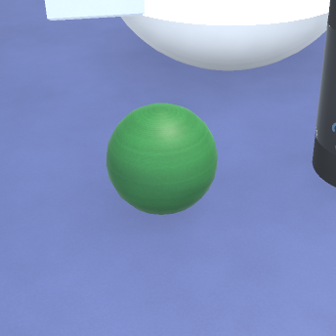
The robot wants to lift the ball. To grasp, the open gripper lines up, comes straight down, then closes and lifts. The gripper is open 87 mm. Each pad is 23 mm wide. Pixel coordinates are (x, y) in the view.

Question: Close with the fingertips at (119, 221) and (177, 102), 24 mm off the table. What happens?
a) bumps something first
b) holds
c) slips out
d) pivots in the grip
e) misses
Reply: b
